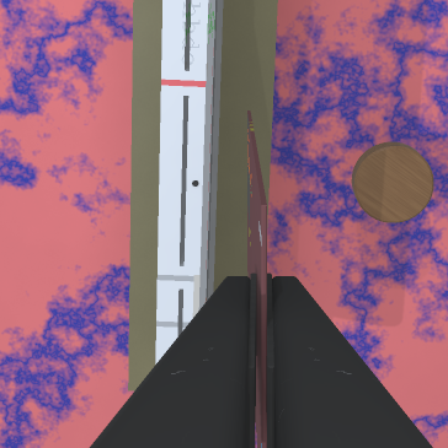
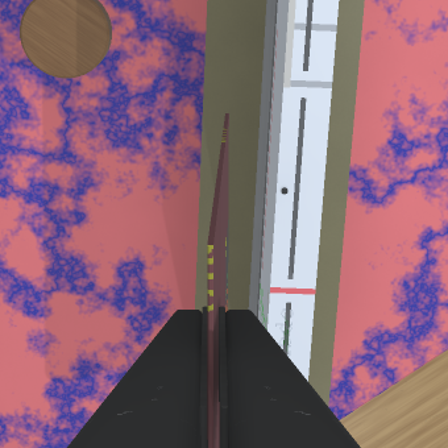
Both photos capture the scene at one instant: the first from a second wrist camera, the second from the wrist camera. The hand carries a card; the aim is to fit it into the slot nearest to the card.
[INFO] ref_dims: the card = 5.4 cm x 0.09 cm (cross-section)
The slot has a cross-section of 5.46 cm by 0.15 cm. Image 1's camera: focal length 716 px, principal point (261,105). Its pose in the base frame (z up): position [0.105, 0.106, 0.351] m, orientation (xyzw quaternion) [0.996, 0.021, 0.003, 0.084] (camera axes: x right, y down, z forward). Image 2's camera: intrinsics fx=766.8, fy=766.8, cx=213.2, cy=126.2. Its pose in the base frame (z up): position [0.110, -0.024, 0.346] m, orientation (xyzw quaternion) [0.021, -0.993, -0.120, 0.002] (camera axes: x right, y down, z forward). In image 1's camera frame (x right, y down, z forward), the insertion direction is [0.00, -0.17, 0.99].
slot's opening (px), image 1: (183,182)
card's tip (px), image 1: (249,205)
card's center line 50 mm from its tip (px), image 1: (255,276)
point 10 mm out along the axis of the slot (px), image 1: (180,192)
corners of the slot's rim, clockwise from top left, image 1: (183,98), (188,98), (184,264), (179,263)
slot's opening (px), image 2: (296,191)
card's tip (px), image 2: (226,214)
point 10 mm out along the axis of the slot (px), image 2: (300,202)
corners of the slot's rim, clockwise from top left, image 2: (300,100), (306,100), (293,276), (288,276)
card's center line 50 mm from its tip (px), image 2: (219,302)
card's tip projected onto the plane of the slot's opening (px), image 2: (225,189)
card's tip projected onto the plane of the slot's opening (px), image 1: (250,184)
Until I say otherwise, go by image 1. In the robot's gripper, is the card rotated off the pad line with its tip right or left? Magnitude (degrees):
left, 3°
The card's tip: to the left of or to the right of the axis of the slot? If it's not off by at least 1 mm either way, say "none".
right
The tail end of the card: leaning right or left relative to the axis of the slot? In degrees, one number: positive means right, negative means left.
2
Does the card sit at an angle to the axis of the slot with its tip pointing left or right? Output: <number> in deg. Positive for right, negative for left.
-2
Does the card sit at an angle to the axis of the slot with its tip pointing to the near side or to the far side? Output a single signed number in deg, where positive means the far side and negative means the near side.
1
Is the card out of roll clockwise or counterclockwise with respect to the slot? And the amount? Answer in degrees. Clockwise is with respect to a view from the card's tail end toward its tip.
counterclockwise, 2°
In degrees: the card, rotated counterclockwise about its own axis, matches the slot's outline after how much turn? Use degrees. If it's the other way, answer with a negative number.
-2
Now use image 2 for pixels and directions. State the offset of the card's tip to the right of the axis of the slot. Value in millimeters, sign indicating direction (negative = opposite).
-19.9
